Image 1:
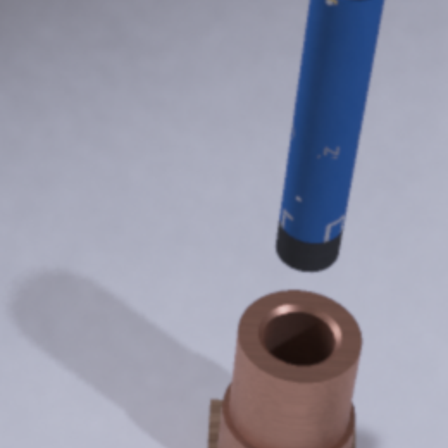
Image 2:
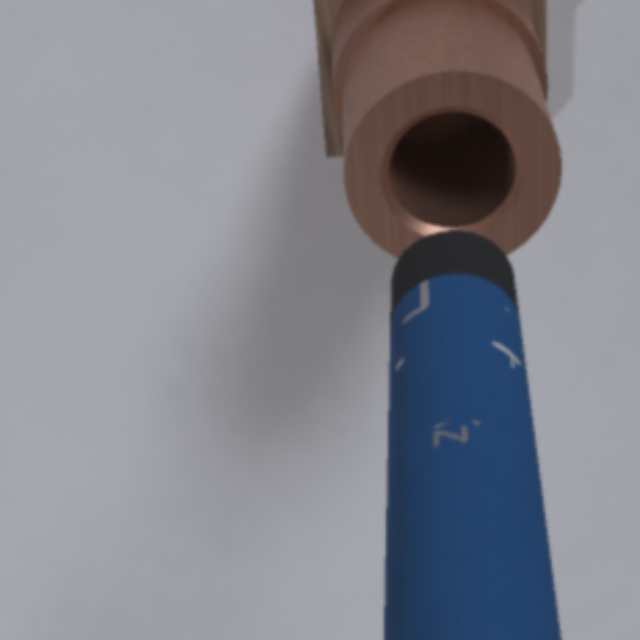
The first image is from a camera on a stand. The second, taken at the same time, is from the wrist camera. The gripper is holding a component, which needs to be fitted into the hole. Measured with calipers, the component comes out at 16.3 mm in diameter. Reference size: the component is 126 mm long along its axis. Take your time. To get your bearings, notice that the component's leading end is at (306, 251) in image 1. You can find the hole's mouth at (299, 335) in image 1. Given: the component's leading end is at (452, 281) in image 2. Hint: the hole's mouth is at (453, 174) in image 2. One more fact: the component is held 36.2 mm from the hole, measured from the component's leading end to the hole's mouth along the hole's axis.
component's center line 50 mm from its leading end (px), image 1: (328, 114)
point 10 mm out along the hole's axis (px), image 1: (303, 311)
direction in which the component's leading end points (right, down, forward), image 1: [0.06, 0.68, 0.73]
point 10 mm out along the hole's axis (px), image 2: (457, 203)
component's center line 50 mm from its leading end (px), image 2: (465, 523)
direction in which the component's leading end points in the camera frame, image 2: [0.02, -0.53, 0.85]
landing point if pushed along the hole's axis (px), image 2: (436, 166)
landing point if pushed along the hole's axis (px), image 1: (293, 341)
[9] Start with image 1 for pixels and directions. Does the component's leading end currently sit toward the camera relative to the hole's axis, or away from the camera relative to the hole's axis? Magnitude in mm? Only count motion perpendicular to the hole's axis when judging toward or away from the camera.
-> toward, 2.6 mm
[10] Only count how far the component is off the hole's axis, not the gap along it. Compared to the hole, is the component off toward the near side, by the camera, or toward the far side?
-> Toward the near side, 2.6 mm.
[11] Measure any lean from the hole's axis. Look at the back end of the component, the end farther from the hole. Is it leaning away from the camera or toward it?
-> Toward it
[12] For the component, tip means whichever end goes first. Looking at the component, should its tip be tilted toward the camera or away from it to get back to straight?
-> toward
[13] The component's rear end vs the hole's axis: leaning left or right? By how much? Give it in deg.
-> right, 1 degree
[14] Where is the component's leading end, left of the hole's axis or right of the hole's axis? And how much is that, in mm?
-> left, 1.3 mm
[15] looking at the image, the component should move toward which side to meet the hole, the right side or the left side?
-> the right side
